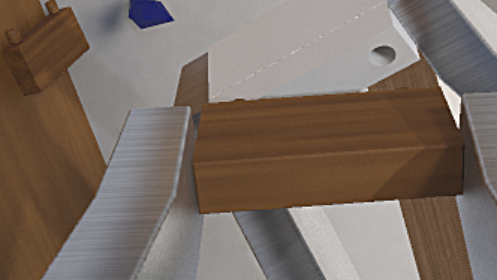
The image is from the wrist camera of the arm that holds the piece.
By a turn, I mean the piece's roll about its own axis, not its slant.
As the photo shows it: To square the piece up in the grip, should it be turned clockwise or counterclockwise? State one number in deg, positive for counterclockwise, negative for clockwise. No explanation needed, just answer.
-0.8
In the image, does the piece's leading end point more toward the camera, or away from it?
Away
